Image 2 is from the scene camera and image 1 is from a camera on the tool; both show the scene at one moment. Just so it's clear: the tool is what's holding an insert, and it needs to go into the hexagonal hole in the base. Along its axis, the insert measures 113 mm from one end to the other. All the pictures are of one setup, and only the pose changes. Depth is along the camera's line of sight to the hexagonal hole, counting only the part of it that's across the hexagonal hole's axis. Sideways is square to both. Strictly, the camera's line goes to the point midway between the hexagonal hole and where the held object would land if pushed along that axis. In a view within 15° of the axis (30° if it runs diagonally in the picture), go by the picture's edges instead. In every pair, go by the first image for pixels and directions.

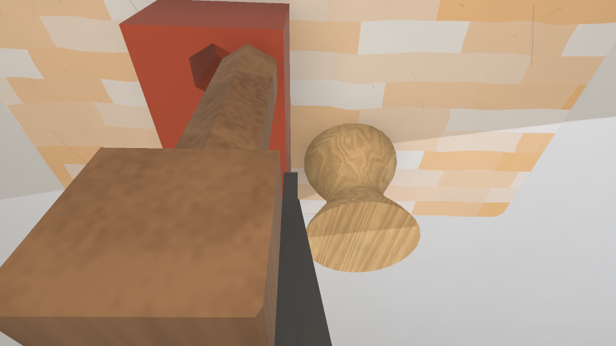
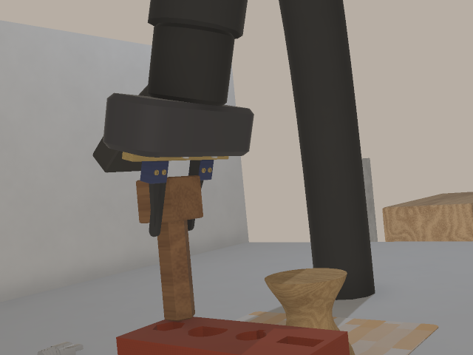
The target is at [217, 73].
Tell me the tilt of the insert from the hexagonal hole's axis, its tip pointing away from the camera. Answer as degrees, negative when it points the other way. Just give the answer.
0
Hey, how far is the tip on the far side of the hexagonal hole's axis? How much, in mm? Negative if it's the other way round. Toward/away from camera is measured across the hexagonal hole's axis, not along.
-9.3

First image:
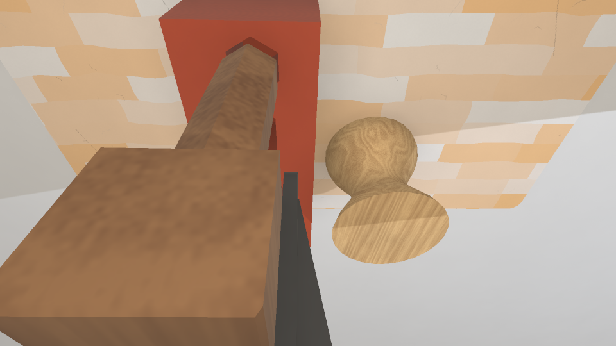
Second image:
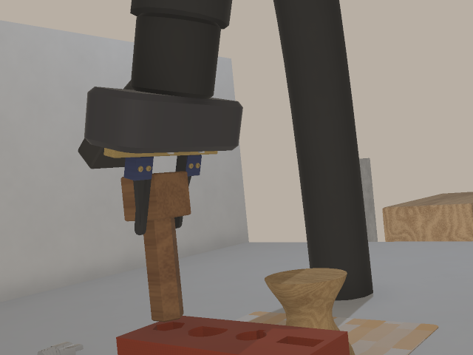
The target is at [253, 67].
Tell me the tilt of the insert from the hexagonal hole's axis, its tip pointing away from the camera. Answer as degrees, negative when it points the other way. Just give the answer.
0
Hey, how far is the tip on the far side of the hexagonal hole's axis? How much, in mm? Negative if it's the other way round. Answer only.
0.0
